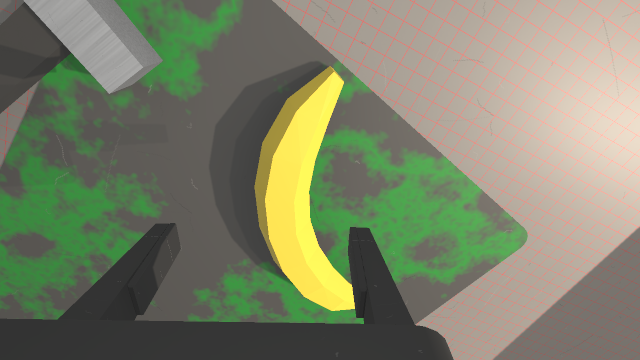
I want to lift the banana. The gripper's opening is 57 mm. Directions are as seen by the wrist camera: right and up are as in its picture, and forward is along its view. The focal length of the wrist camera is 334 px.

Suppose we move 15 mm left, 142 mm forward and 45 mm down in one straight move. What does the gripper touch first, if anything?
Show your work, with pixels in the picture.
Path of the gripper's tip: (264, 237) to (275, 264)
Height above the table: 115 mm to 9 mm
After 124 mm, a finger hits the banana at (316, 269).
Answer: The banana
